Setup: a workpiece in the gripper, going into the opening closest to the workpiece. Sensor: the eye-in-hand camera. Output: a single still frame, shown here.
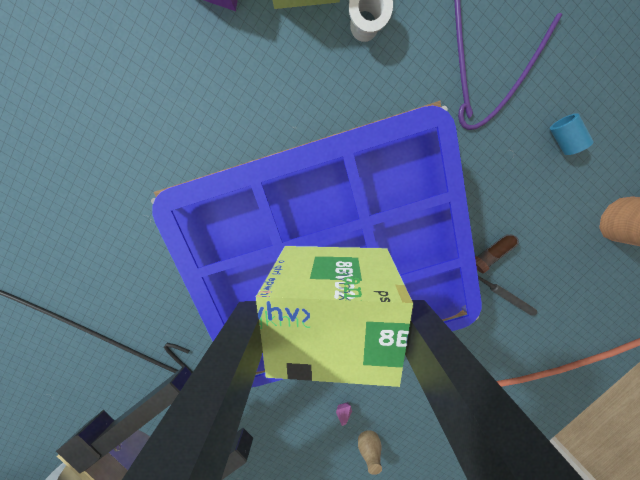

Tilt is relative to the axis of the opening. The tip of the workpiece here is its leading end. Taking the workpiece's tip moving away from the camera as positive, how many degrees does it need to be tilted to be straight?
5°

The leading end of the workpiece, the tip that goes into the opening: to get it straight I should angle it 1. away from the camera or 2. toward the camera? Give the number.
1

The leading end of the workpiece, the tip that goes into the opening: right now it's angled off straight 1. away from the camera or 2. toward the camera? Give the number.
2

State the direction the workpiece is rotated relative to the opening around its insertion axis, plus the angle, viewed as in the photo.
clockwise, 17°

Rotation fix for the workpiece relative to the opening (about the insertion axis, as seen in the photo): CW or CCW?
CCW

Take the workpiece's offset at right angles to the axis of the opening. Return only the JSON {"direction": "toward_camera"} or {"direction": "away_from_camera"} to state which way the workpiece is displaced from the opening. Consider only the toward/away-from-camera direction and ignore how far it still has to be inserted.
{"direction": "toward_camera"}

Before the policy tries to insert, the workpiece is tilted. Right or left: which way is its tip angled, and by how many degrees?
Right, 8 degrees

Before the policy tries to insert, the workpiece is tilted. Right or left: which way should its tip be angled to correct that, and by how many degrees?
Left, 8 degrees

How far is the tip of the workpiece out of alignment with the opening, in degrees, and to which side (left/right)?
8 degrees, right
